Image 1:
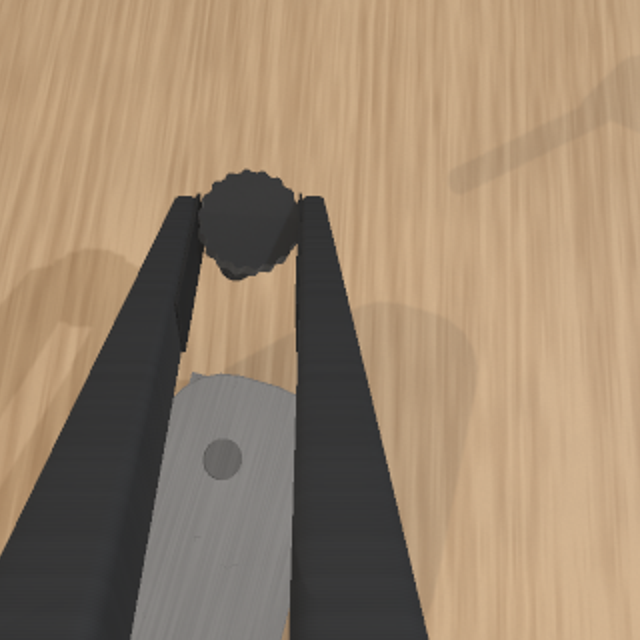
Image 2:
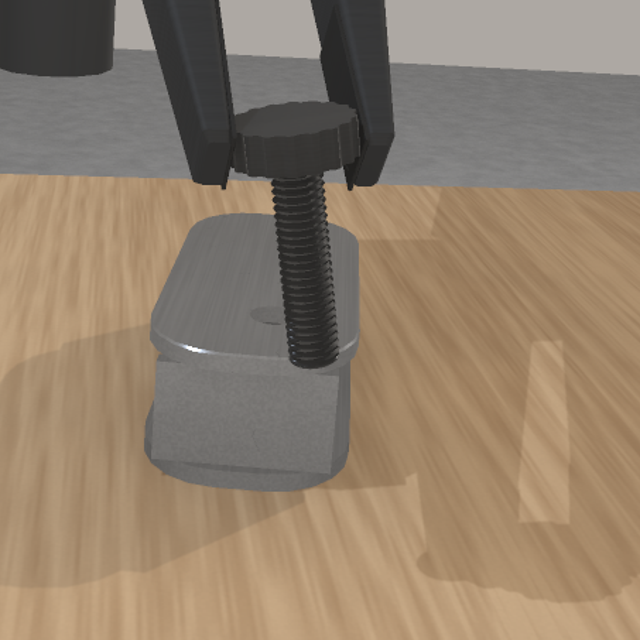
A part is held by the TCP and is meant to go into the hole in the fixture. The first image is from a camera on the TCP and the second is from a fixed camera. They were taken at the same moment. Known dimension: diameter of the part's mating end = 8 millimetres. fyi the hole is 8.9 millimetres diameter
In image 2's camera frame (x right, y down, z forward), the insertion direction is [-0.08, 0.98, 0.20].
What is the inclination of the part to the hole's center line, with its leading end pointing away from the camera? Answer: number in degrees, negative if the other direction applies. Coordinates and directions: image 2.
+3

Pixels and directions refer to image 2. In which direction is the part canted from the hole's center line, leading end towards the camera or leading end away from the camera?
away

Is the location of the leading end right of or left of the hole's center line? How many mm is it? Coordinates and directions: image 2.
right, 8 mm

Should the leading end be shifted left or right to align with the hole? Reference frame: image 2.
left

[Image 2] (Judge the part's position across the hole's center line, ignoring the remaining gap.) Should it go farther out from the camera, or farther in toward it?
Farther out from the camera, 41 mm.

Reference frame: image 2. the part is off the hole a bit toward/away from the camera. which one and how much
toward, 41 mm
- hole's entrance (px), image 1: x=222, y=459
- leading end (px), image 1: x=236, y=264
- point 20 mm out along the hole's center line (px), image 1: x=210, y=460
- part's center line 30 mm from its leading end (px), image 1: x=247, y=229
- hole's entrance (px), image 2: x=273, y=315
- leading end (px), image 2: x=314, y=357
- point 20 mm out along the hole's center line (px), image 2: x=280, y=215
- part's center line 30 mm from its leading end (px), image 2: x=296, y=170
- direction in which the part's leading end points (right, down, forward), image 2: [0.08, 0.97, 0.24]
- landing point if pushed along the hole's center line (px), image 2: x=308, y=425
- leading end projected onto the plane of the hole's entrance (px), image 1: x=240, y=275

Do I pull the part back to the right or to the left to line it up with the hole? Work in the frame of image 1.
left

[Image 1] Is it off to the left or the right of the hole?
right
